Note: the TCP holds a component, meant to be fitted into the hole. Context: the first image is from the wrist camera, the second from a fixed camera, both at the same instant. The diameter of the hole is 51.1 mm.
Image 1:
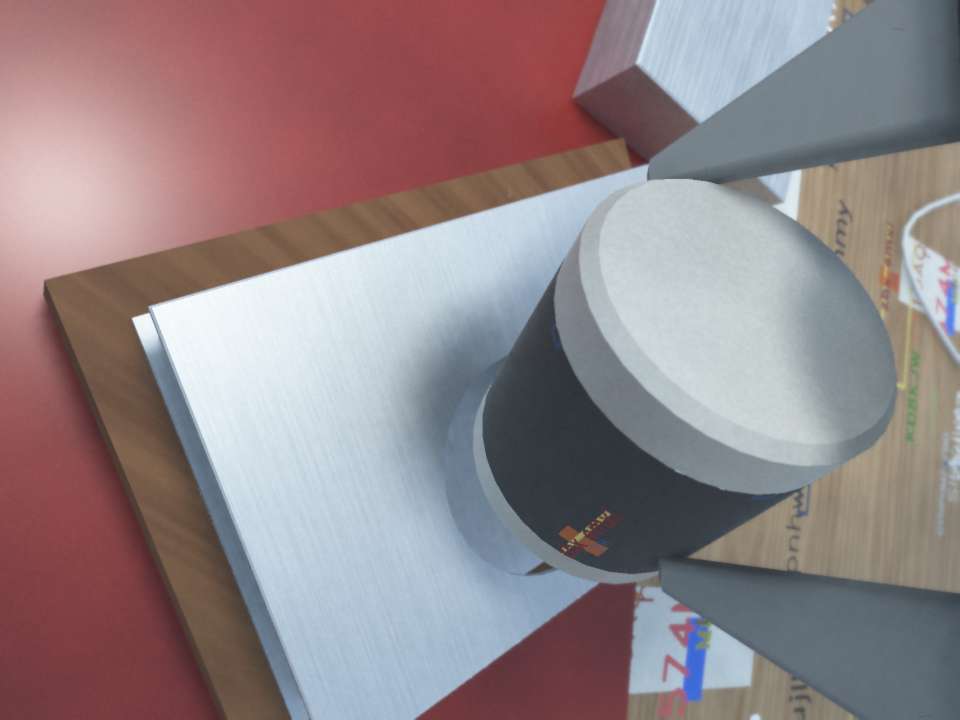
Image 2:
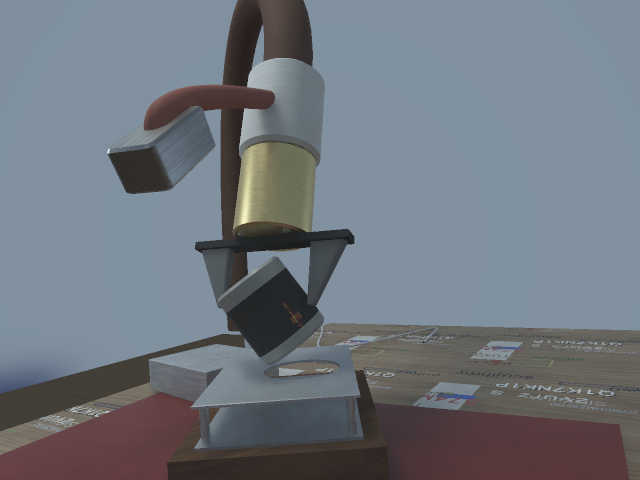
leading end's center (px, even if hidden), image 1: [588, 462]
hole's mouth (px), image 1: [541, 460]
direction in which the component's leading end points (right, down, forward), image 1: [-0.29, 0.54, 0.79]
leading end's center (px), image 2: [296, 342]
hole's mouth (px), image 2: [301, 368]
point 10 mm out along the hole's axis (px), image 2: [300, 353]
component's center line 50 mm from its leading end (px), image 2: [250, 283]
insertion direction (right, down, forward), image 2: [0.08, 1.00, -0.01]
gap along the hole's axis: 17.9 mm
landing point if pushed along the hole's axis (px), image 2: [298, 369]
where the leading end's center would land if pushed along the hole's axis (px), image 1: [533, 454]
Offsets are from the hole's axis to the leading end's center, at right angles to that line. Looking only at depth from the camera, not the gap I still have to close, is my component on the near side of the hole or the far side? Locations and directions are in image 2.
It's on the near side.
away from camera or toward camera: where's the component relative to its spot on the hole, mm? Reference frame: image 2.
toward camera, 1.3 mm
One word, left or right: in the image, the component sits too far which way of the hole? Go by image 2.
left
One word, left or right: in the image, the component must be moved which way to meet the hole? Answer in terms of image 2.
right
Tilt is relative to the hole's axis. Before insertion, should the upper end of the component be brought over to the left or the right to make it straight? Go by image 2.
right
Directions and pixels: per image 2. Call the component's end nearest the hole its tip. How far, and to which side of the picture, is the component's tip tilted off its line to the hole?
33° to the right
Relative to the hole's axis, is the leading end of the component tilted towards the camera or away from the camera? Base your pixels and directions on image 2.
towards
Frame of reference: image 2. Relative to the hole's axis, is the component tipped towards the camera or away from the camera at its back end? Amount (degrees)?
away, 2 degrees
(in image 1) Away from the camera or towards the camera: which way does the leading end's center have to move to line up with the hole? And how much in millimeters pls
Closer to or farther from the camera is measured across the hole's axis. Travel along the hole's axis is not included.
away, 2.3 mm
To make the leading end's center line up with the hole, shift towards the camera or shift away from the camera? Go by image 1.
away
